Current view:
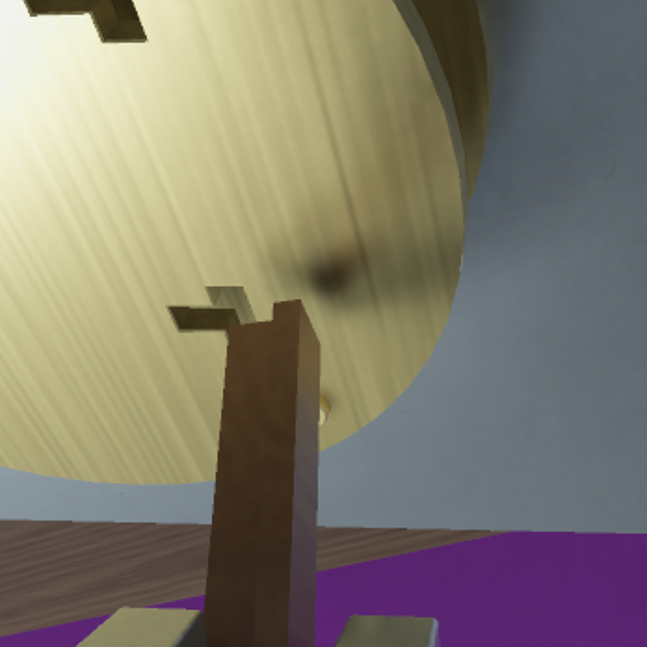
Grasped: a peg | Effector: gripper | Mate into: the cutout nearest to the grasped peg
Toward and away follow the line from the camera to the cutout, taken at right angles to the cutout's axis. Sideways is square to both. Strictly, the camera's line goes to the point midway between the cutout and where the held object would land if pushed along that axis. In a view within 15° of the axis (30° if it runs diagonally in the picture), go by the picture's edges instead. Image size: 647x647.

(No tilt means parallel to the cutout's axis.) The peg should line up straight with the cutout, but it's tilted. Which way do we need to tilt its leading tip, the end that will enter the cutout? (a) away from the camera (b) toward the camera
a

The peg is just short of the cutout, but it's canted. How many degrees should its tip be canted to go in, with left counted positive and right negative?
-14°

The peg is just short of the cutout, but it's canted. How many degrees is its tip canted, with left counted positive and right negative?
+14°

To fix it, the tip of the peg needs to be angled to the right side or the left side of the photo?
It needs to be angled to the right side.

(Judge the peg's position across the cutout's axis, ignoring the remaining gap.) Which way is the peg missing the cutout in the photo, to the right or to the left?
It's missing it to the right.

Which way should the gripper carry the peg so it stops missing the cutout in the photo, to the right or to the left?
It should carry it to the left.

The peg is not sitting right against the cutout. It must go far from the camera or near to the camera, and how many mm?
Far from the camera, by 8.4 mm.

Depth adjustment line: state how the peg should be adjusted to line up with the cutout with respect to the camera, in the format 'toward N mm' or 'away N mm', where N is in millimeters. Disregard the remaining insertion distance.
away 8.4 mm
